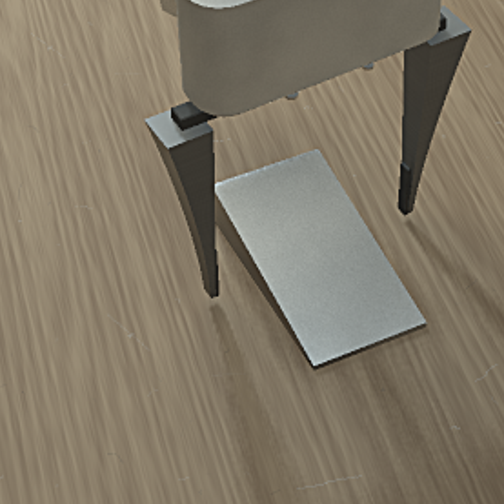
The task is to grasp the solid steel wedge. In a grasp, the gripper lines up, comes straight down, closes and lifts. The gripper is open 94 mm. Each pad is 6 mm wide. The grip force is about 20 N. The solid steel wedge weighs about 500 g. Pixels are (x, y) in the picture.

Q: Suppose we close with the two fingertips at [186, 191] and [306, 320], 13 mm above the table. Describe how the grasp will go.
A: It slips out as the fingers close.
